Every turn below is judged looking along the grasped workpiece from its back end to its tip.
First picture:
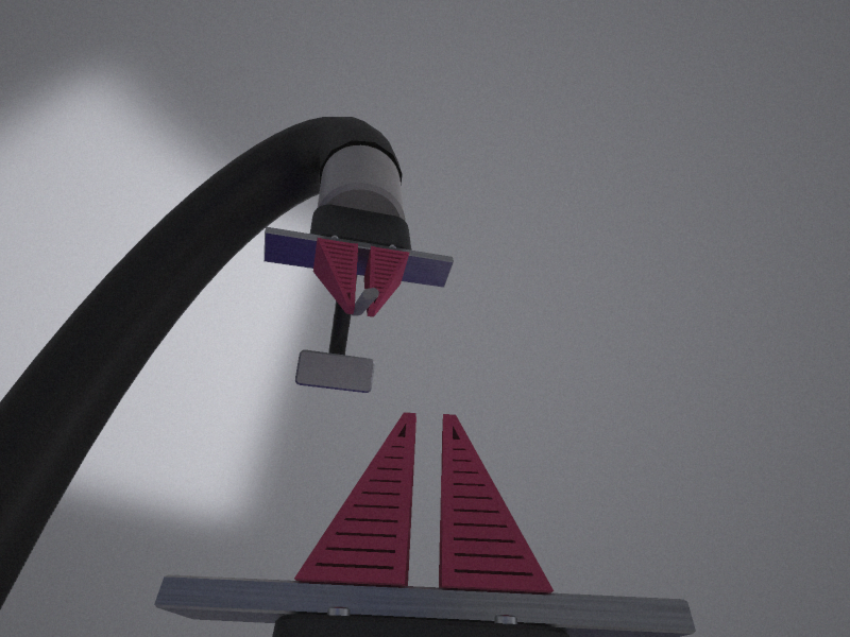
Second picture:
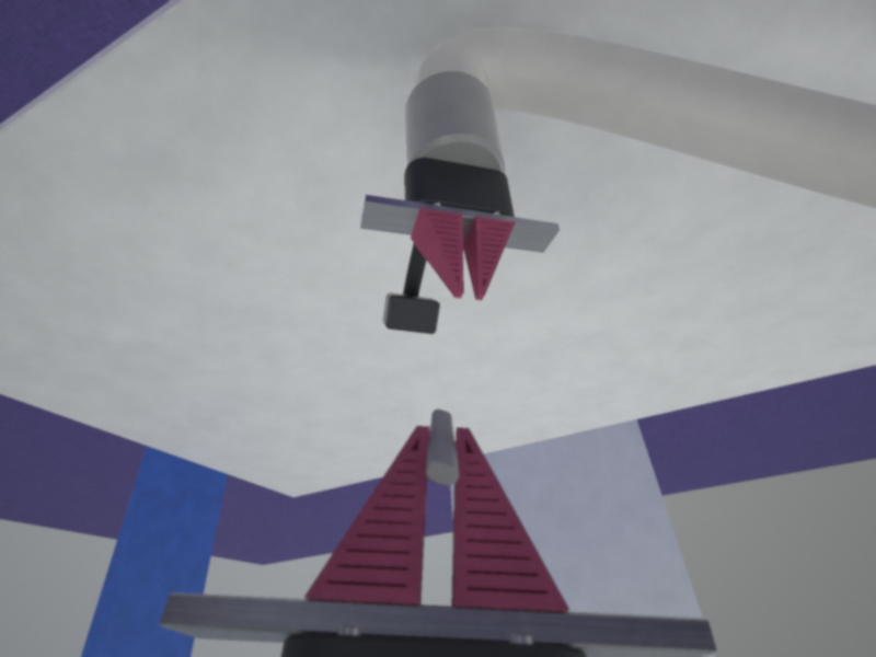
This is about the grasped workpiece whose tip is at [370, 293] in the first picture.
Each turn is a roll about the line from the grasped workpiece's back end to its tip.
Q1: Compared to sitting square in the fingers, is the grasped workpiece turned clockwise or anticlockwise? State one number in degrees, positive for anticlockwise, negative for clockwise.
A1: -16
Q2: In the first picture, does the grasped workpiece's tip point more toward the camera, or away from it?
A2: toward
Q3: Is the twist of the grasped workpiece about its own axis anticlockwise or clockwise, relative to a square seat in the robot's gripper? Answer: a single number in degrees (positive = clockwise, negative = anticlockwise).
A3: 16
